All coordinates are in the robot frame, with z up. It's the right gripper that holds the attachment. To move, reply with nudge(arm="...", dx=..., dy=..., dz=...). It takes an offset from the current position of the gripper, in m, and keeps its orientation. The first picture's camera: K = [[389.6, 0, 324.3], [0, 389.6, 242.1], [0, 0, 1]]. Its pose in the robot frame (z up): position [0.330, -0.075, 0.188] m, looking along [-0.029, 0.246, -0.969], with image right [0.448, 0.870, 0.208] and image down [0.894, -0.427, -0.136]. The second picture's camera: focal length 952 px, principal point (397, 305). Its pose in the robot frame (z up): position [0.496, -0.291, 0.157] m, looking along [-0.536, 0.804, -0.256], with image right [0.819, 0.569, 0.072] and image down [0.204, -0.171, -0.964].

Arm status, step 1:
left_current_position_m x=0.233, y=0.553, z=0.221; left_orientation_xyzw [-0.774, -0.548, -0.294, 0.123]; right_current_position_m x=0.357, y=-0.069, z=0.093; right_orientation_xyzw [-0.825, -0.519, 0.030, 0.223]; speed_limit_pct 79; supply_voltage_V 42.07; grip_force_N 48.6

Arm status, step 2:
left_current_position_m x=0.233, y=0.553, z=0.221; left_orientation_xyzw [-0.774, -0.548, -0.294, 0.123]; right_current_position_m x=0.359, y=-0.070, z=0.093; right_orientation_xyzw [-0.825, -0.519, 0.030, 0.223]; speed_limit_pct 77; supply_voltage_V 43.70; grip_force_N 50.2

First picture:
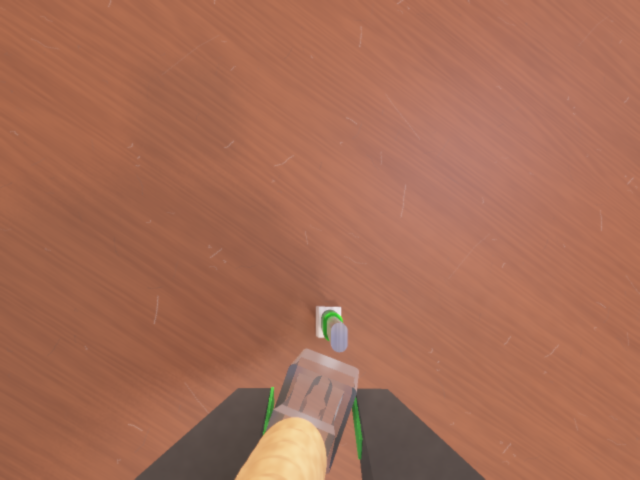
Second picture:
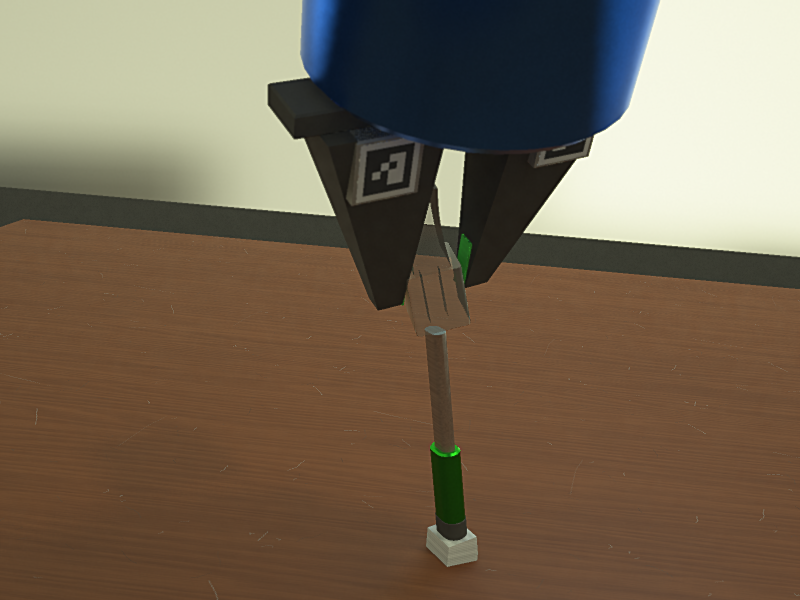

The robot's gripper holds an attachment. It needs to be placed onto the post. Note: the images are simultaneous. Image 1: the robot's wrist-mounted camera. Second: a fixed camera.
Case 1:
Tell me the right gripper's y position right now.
-0.070 m
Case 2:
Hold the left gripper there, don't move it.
nudge(arm="left", dx=0.000, dy=0.000, dz=0.000)
